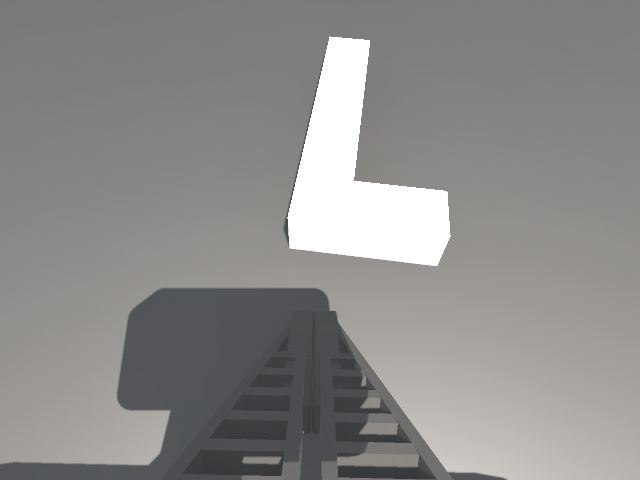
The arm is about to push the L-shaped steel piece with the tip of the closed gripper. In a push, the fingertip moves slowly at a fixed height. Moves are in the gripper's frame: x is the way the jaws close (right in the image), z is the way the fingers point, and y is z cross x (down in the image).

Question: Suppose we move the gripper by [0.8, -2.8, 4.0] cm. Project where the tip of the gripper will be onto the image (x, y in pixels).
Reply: [340, 193]

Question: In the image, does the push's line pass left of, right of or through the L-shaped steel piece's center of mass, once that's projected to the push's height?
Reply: Through it

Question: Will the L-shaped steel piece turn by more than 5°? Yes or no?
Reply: No
